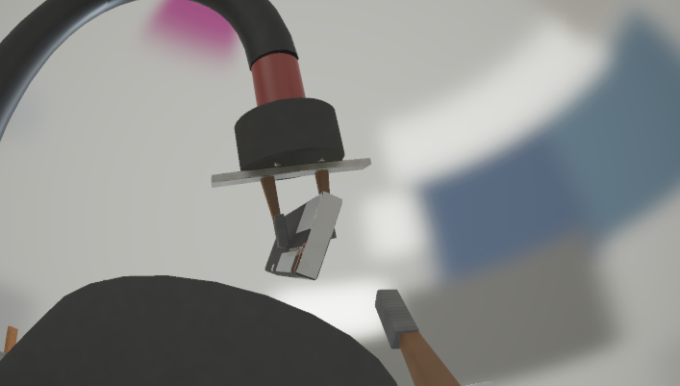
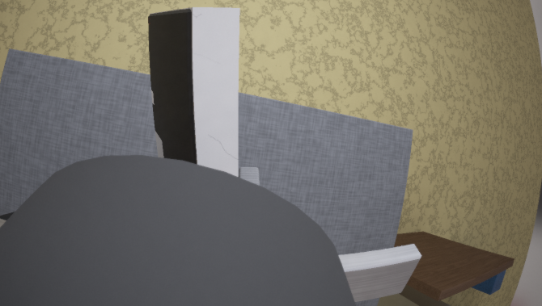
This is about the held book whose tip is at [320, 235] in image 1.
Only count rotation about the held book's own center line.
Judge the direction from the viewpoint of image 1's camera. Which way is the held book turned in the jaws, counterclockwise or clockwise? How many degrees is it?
clockwise, 30.9°
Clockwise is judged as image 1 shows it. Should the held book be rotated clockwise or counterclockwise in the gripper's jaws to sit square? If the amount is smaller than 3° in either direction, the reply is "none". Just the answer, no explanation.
counterclockwise
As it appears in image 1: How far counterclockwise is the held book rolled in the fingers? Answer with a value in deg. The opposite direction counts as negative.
-30.9
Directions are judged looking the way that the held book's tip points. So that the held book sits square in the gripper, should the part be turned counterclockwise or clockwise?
clockwise
